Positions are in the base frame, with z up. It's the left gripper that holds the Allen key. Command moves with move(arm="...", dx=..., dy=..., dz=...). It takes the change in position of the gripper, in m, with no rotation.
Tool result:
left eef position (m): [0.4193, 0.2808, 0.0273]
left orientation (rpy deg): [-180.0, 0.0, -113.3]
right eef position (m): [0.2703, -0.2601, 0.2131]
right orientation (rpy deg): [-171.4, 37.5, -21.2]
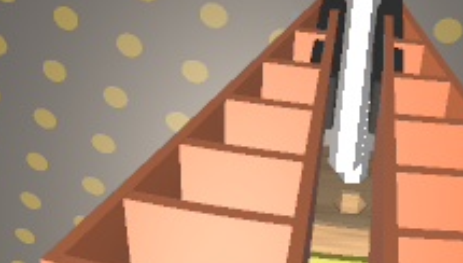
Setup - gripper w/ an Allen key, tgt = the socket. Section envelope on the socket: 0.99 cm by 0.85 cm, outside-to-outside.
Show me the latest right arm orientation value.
[-171.4, 37.5, -21.2]
